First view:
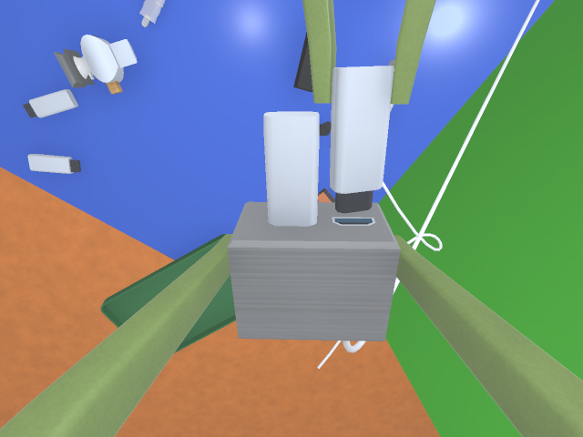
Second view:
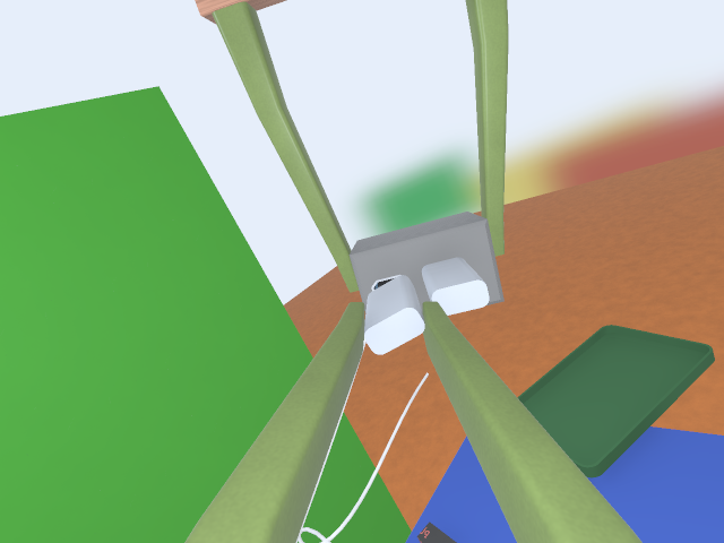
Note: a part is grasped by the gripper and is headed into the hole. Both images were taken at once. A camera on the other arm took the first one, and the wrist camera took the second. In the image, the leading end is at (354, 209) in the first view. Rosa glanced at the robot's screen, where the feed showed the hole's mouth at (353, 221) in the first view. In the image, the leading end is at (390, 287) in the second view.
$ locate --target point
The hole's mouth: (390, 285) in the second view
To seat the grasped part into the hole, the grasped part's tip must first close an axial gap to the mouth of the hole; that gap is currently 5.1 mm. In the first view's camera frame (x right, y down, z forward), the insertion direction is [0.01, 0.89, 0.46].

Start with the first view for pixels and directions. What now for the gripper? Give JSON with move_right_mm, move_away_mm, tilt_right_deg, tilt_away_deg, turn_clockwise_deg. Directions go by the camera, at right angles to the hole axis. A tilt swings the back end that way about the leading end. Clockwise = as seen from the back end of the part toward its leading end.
{"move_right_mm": 0.1, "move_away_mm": 0.1, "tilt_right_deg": 1, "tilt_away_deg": -1, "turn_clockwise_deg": 16}
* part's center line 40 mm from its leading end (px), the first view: (361, 98)
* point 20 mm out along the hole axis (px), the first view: (357, 172)
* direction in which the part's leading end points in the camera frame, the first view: [0.03, 0.89, 0.45]
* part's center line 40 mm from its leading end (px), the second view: (393, 320)
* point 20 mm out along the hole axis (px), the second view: (390, 298)
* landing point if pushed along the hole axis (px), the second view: (390, 284)
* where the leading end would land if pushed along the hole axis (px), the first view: (353, 221)
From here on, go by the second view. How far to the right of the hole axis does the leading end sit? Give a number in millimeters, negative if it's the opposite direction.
0
